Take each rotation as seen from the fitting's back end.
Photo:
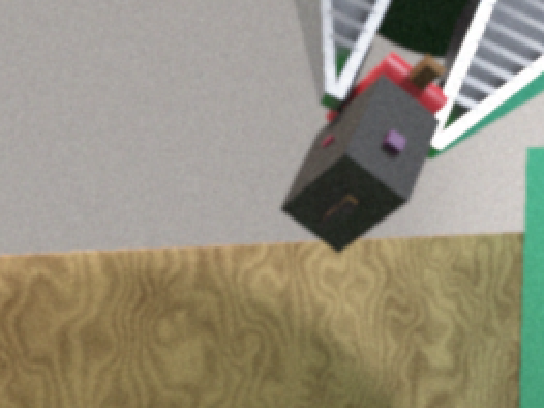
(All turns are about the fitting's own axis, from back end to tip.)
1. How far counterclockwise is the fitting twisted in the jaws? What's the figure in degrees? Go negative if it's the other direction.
13

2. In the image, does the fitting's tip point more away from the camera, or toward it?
toward
